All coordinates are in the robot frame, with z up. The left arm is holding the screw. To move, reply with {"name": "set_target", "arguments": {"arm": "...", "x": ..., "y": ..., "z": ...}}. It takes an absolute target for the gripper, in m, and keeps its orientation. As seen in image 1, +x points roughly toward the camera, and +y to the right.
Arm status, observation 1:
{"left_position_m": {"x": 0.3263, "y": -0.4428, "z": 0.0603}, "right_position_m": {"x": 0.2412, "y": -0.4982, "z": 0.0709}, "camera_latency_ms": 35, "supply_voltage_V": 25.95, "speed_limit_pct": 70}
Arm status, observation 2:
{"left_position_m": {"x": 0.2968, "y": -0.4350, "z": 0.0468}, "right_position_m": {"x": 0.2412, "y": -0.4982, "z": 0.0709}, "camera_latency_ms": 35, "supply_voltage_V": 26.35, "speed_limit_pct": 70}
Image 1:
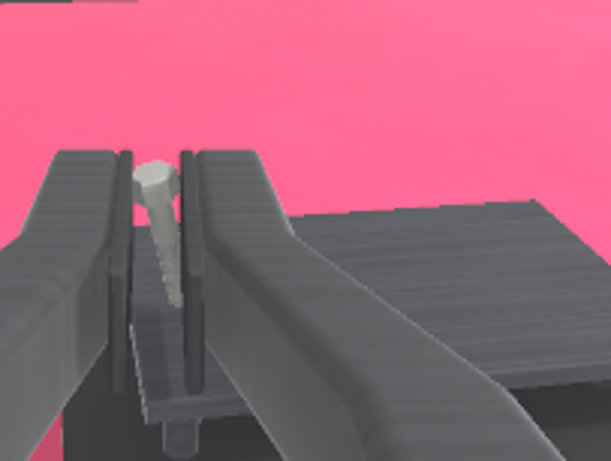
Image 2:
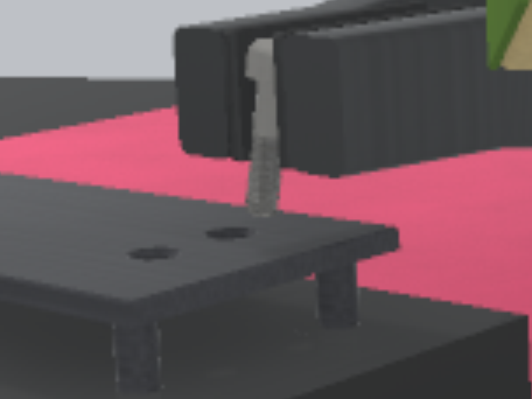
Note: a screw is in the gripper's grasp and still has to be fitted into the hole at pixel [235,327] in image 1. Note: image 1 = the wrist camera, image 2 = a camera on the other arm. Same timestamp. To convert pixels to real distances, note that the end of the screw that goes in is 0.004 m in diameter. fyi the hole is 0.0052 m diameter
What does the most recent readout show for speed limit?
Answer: 70%
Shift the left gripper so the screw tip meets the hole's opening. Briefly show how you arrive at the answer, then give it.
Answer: Now at {"x": 0.2968, "y": -0.4350, "z": 0.0468}
Move by {"x": 0.0014, "y": 0.0077, "z": -0.0039}
x: 0.2968 + 0.0014 = 0.2982
y: -0.4350 + 0.0077 = -0.4273
z: 0.0468 - 0.0039 = 0.0429
Final answer: {"name": "set_target", "arguments": {"arm": "left", "x": 0.2982, "y": -0.4273, "z": 0.0429}}
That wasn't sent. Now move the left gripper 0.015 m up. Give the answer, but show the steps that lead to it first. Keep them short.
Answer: Now at {"x": 0.2968, "y": -0.4350, "z": 0.0468}
Move by {"x": 0.0000, "y": 0.0000, "z": 0.0150}
x: 0.2968 + 0.0000 = 0.2968
y: -0.4350 + 0.0000 = -0.4350
z: 0.0468 + 0.0150 = 0.0618
Final answer: {"name": "set_target", "arguments": {"arm": "left", "x": 0.2968, "y": -0.4350, "z": 0.0618}}
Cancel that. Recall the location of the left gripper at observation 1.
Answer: {"x": 0.3263, "y": -0.4428, "z": 0.0603}
